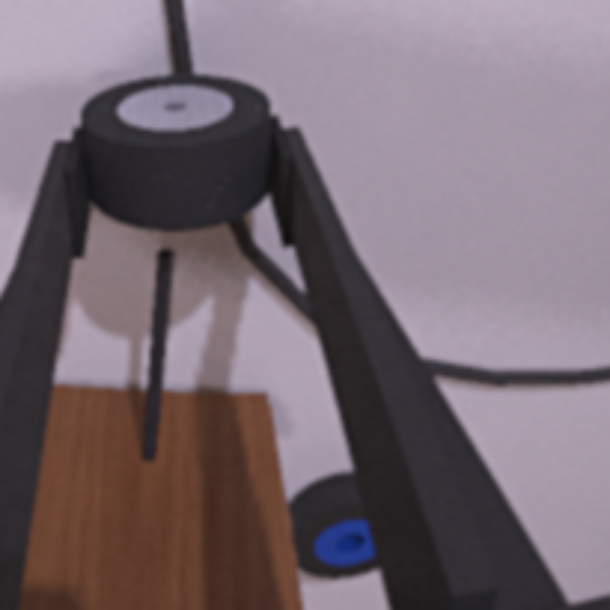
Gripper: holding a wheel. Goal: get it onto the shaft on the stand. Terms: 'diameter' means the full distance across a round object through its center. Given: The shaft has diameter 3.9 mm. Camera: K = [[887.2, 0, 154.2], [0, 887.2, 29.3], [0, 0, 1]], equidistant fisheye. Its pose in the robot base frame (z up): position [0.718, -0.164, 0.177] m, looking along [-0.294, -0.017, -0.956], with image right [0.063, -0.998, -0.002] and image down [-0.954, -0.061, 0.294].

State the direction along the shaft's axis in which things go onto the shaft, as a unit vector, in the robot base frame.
[-1.00, 0.00, 0.00]

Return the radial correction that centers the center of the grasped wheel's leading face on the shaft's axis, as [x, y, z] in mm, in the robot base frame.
[0.0, 2.0, 3.4]

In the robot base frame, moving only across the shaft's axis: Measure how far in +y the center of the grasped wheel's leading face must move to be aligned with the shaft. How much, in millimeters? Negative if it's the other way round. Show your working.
Move right ≈ -1.8 mm, along [0.00, -1.00, 0.06]
Move away from the camera ≈ -3.5 mm, along [0.00, -0.06, -1.00]
y: -1.8 × -1.0 + -3.5 × -0.06 = 2.0 mm
=> 2.0

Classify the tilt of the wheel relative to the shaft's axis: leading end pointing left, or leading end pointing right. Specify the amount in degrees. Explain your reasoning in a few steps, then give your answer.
Leading end at (179, 187)
10 mm back along its center line: (177, 144)
If it were straight, that would be at (183, 144)
The difference has a component of 6.1 px left
At about 4.9 px/mm, that's 6.1 / 4.9 = 1.2 mm
Its rear end leans asin(1.2 / 10) = 7° that way, so its leading end points right
=> Right, 7°

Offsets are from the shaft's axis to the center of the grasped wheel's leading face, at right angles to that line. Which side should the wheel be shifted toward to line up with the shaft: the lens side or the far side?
the lens side

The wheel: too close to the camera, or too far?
Too far

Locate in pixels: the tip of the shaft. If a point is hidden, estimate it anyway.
(166, 251)

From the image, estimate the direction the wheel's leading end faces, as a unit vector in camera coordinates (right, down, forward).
[0.06, 0.96, 0.29]

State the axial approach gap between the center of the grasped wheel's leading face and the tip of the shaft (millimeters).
13.6 mm

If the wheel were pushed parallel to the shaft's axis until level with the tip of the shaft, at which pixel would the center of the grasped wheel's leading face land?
(175, 243)

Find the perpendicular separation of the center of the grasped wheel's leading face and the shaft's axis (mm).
4.0 mm
